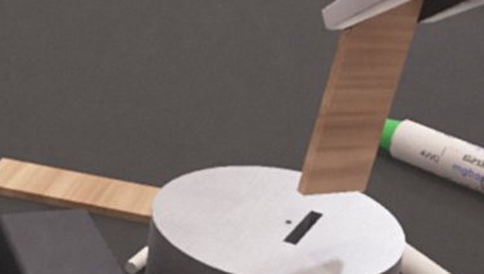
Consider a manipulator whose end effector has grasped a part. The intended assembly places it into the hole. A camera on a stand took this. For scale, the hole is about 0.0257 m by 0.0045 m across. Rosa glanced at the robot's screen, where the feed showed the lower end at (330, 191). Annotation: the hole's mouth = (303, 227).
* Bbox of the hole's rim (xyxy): [282, 210, 324, 245]
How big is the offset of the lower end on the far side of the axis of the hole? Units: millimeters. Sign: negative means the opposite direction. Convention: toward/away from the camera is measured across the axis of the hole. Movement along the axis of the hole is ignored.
-1
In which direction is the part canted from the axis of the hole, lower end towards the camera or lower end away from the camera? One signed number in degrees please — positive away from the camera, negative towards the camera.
-2
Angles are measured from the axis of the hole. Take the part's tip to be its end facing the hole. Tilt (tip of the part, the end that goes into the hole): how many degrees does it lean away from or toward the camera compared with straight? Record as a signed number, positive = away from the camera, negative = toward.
-2°
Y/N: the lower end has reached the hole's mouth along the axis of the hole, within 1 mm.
No
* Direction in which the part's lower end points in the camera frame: [-0.22, 0.92, 0.33]
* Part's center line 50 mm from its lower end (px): (376, 37)
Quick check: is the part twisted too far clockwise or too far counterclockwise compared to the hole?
clockwise
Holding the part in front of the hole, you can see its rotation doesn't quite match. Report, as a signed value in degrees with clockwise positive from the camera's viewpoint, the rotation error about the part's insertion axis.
+32 degrees
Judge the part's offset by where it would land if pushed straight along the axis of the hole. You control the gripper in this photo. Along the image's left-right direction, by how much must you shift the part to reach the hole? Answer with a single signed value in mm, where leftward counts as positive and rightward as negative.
+6 mm
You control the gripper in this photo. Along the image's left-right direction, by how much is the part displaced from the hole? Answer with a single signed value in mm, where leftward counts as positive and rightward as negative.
-6 mm
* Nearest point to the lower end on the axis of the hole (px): (310, 186)
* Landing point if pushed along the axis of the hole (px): (324, 232)
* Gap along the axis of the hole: 14 mm
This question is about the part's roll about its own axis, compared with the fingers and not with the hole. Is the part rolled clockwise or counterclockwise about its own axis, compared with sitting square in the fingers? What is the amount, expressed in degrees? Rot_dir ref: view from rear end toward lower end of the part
0°
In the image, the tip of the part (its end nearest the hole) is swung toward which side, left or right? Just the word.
left
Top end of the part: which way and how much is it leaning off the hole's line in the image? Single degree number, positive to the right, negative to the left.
7°
